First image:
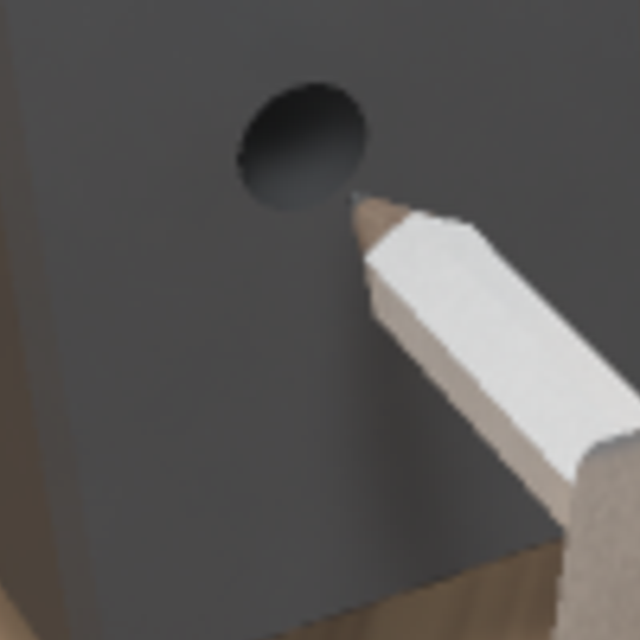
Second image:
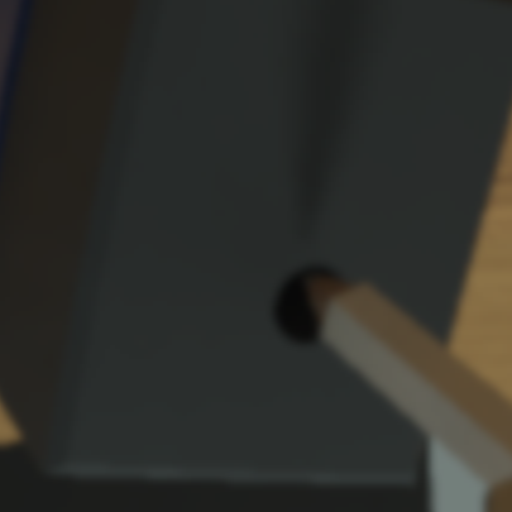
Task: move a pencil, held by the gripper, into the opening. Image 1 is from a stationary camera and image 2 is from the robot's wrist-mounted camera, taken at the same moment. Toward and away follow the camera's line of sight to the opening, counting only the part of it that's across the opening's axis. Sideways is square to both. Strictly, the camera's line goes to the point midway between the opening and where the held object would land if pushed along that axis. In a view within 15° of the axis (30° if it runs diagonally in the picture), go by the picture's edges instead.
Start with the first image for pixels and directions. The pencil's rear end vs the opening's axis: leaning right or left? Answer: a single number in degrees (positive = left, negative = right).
1
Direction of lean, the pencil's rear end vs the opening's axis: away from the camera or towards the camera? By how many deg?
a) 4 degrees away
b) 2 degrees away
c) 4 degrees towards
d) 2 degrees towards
c
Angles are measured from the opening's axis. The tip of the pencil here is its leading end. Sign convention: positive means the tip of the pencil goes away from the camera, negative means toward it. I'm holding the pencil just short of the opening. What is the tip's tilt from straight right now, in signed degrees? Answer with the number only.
4
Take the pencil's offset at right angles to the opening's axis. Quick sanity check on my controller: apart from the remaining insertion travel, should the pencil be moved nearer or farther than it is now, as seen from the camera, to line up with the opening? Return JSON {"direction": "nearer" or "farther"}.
{"direction": "nearer"}
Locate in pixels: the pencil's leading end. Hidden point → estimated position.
(355, 198)
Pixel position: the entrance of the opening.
(302, 147)
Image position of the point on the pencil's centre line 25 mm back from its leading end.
(534, 389)
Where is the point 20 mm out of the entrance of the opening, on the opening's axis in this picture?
(459, 306)
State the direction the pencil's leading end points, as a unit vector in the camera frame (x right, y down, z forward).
[-0.25, -0.33, 0.91]
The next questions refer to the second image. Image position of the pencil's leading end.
(307, 277)
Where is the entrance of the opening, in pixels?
(311, 305)
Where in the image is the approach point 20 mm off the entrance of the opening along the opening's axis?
(406, 382)
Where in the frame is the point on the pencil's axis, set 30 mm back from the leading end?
(472, 419)
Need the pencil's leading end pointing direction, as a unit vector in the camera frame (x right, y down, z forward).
[-0.58, -0.43, 0.69]
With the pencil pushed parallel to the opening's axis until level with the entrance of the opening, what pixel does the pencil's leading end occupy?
(299, 271)
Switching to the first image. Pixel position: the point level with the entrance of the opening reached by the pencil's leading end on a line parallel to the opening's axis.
(342, 185)
